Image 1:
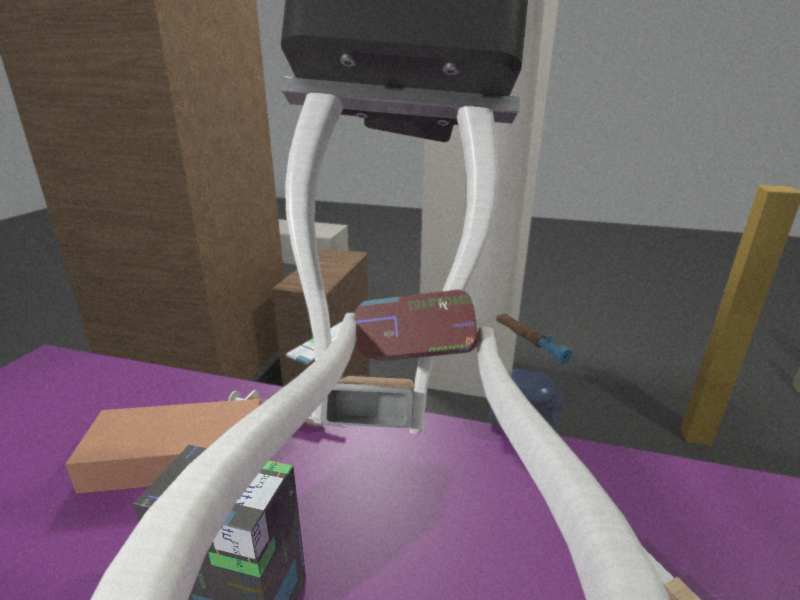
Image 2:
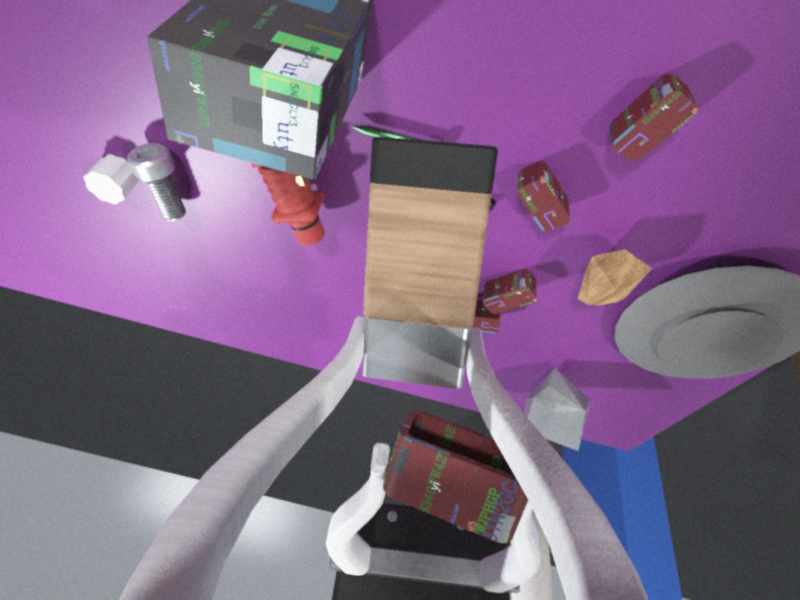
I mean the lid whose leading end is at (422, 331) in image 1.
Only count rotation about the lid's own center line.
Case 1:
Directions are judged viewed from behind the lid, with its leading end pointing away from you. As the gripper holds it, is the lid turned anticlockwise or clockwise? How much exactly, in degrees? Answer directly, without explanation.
anticlockwise, 11 deg
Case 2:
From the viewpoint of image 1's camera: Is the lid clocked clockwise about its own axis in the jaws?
no
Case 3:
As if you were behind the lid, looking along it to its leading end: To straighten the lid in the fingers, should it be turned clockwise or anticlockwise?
clockwise
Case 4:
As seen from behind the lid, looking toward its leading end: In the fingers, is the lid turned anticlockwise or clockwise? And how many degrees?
anticlockwise, 11 deg
